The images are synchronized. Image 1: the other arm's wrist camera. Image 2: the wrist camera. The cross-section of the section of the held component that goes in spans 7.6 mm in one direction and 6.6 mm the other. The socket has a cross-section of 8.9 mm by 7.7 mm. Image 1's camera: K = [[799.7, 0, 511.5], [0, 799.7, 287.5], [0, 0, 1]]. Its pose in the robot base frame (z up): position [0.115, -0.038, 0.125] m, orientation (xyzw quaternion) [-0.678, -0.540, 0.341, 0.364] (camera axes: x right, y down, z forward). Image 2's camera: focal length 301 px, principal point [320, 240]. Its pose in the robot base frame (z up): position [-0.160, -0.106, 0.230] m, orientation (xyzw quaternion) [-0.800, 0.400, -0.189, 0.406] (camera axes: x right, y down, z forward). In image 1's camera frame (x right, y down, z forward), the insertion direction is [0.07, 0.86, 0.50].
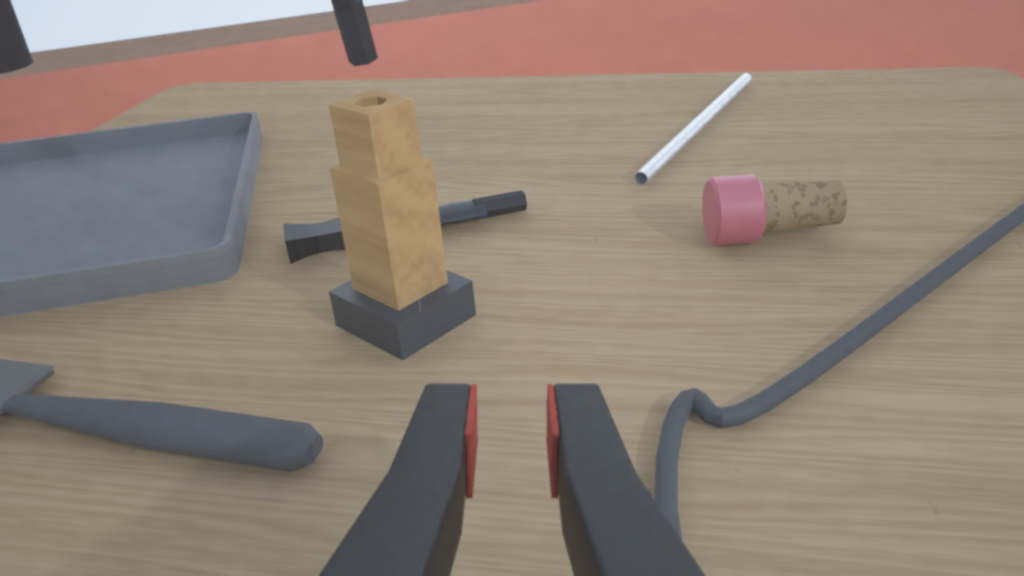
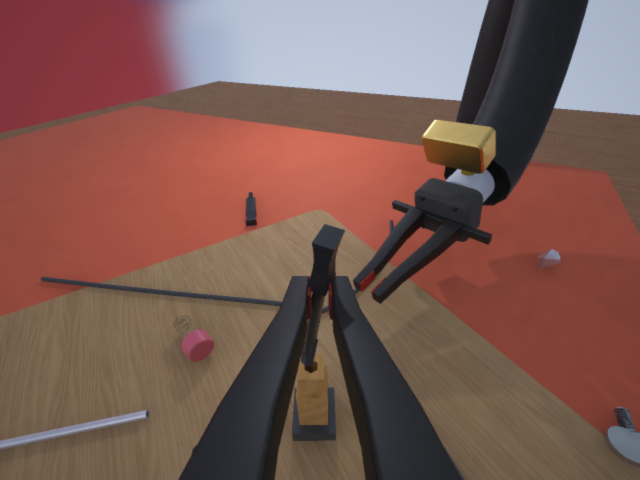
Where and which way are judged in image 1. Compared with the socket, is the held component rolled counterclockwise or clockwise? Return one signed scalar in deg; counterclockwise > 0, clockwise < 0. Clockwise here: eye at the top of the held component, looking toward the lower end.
-20.1

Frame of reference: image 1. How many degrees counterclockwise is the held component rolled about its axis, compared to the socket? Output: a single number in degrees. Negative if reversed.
-20.1

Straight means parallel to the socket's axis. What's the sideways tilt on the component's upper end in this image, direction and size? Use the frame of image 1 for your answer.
Left, 6.4°

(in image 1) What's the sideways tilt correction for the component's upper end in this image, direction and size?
Right, 6.4°

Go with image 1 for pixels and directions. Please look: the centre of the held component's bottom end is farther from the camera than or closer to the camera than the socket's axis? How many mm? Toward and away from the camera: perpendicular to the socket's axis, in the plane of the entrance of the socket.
3.0 mm farther

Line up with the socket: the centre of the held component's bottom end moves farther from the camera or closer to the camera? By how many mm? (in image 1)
3.0 mm closer
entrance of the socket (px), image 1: [370, 101]
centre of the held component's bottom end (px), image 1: [363, 60]
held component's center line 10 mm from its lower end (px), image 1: [352, 21]
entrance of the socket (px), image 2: [311, 366]
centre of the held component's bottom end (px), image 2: [307, 360]
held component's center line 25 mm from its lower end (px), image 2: [312, 333]
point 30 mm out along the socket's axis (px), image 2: [308, 334]
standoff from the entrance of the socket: 9.7 mm
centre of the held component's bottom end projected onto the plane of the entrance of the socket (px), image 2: [308, 370]
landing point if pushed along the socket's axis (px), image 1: [369, 98]
